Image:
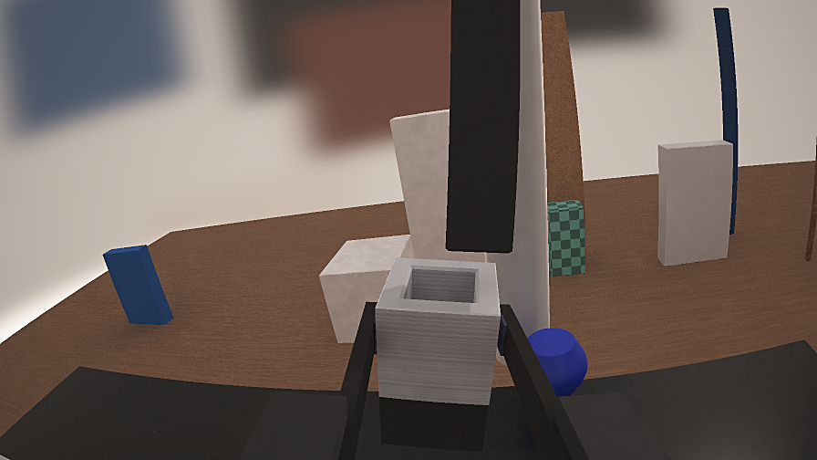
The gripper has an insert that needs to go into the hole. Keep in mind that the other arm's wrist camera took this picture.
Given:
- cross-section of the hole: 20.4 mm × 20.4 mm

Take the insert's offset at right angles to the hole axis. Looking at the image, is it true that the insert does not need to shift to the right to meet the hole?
Yes

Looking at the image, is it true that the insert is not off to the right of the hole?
No

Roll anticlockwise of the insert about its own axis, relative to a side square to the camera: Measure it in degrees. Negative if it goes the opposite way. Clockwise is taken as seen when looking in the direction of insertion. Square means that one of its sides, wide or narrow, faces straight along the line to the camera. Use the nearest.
4

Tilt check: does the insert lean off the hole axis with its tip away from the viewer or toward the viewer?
toward

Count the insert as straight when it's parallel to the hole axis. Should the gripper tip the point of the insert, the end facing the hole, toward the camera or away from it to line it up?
Away from it
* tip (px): [477, 245]
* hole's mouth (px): [441, 282]
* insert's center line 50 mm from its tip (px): [483, 67]
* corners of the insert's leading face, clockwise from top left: [449, 237], [502, 239], [508, 253], [448, 251]
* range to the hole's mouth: 13.2 cm
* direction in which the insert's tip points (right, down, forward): [-0.02, 0.98, 0.21]
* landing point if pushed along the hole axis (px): [474, 284]
